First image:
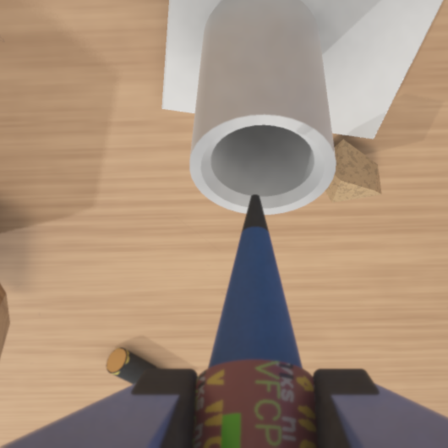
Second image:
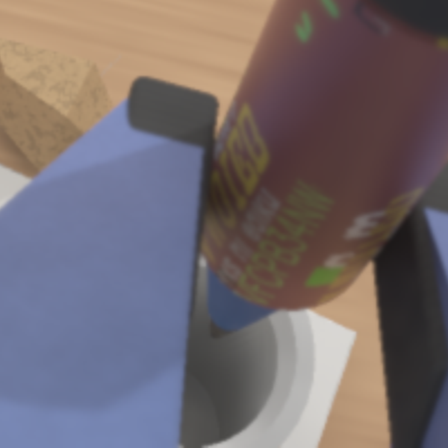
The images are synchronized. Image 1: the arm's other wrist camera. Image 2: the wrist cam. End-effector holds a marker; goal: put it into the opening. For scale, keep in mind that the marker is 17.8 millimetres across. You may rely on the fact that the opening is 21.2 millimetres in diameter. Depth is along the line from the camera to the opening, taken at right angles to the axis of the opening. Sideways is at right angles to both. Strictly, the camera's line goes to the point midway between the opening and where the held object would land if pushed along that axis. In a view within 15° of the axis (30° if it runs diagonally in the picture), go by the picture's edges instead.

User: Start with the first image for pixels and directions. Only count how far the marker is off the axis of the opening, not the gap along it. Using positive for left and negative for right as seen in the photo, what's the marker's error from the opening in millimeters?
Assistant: +1 mm
